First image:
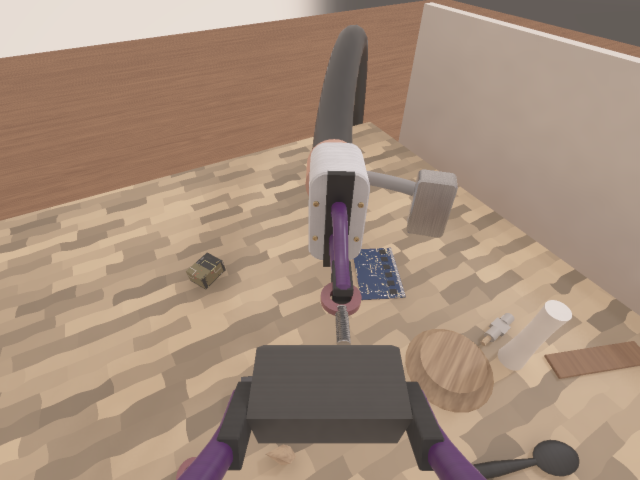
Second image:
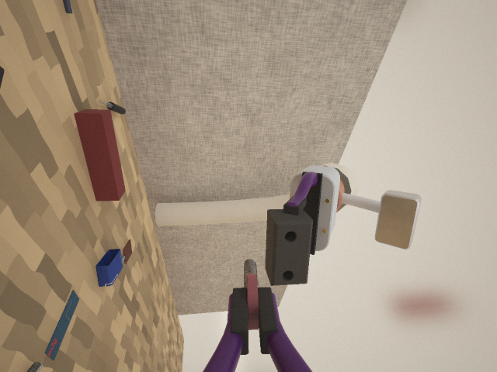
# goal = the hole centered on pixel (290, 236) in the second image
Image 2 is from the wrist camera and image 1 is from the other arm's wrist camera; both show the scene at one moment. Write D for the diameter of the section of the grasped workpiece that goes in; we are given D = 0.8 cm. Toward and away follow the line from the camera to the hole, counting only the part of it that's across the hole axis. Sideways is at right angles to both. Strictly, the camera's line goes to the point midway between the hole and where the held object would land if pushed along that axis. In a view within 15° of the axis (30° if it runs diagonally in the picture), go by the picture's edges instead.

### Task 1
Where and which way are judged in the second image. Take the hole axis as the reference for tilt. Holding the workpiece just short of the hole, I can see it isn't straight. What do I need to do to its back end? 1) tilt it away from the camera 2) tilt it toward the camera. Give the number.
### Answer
1
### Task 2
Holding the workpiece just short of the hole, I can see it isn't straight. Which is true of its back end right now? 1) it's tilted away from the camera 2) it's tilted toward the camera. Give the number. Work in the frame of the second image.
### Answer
2
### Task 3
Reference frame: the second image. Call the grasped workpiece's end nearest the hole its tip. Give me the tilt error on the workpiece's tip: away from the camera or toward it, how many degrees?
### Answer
Away from the camera, 2°
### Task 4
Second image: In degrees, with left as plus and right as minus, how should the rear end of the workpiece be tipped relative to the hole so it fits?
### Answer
-5°
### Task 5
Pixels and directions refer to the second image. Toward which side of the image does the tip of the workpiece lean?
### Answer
Right
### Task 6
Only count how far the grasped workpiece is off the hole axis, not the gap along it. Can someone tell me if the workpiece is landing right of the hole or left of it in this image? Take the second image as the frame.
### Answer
It's landing left of it.
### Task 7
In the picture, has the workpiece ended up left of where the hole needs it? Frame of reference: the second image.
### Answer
Yes
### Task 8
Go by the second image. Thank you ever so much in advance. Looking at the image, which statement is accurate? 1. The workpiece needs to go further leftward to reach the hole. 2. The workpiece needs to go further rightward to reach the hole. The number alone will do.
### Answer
2
